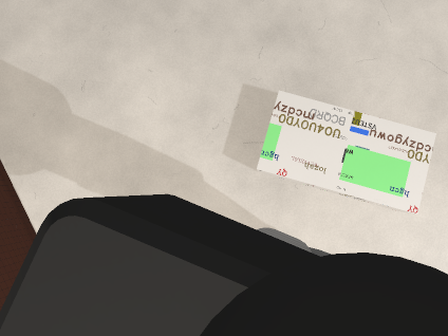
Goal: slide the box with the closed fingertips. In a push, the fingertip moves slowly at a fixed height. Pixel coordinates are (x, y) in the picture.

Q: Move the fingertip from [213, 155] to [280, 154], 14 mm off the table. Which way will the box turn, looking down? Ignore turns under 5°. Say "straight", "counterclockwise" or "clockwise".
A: straight
